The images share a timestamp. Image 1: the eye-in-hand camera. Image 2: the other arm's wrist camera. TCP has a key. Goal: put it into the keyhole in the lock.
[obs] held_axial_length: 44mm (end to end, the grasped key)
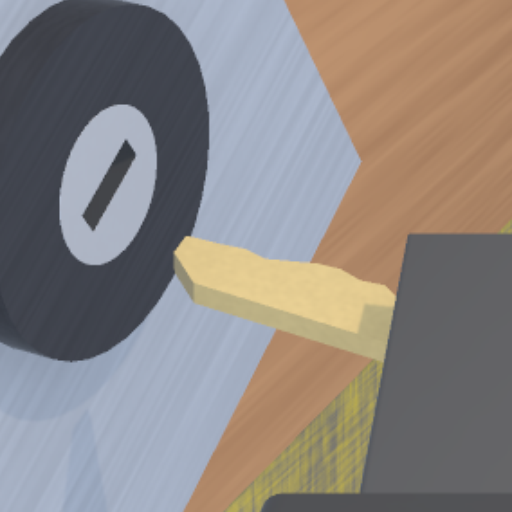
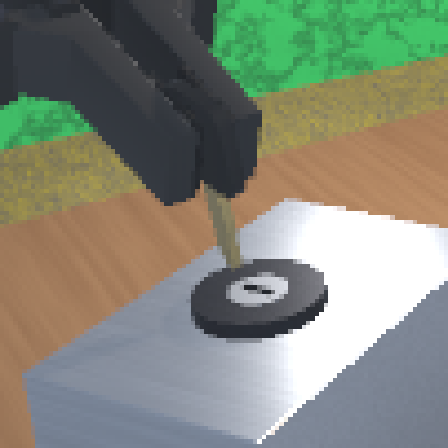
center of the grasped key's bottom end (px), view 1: (180, 254)
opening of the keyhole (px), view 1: (109, 185)
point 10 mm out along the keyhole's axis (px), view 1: (213, 211)
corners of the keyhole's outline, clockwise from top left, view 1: (125, 138), (136, 155), (93, 232), (81, 215)
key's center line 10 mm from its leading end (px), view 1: (293, 289)
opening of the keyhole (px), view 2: (258, 289)
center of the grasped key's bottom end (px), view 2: (235, 264)
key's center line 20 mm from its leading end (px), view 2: (216, 190)
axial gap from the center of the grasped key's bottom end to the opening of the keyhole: 7.2 mm
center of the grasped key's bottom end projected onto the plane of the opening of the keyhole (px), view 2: (239, 293)
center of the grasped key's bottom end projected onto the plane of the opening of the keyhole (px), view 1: (106, 234)
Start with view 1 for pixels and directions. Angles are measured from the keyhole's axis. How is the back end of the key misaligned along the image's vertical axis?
Tilted down
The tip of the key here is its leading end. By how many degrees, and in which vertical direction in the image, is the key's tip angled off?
3° up
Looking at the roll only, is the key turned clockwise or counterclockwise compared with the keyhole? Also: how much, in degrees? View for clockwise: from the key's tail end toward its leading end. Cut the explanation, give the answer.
21° clockwise
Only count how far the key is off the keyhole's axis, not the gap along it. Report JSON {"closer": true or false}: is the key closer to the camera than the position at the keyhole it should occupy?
{"closer": false}
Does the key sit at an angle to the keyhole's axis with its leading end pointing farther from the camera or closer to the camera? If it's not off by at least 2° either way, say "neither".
closer
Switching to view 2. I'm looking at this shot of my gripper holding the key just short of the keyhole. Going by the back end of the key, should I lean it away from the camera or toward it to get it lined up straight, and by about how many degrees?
Away from the camera, 10°
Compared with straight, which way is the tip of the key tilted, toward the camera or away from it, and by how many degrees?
Away from the camera, 10°
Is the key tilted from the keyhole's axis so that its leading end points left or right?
right
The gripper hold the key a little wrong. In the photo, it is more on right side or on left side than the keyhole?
Left side
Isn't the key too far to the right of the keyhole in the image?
No
